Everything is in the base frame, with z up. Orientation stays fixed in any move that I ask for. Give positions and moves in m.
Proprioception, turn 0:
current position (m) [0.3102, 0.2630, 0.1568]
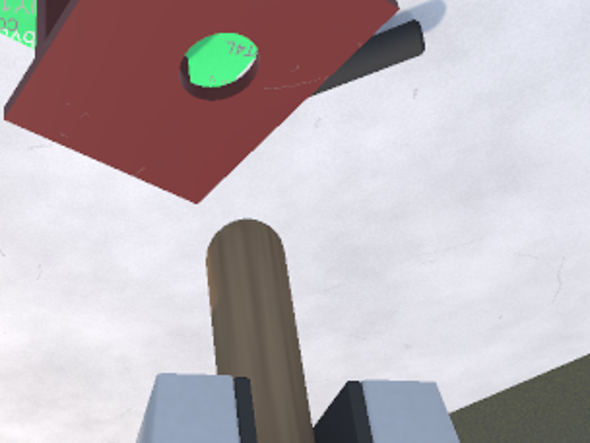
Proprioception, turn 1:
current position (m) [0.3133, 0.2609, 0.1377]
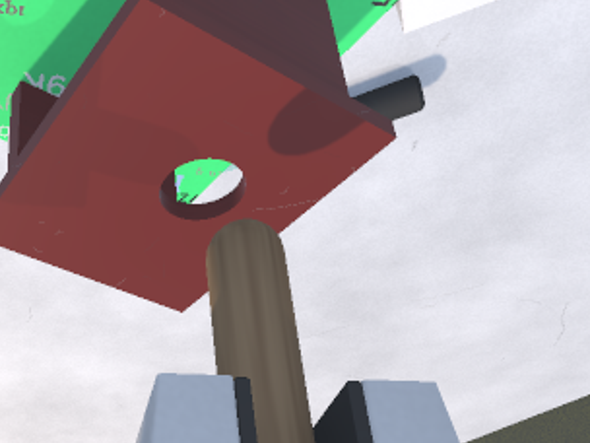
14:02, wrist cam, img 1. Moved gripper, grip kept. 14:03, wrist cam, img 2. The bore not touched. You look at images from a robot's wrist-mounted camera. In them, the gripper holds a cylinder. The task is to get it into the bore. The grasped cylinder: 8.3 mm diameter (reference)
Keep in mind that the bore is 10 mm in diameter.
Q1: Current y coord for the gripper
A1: 0.2609
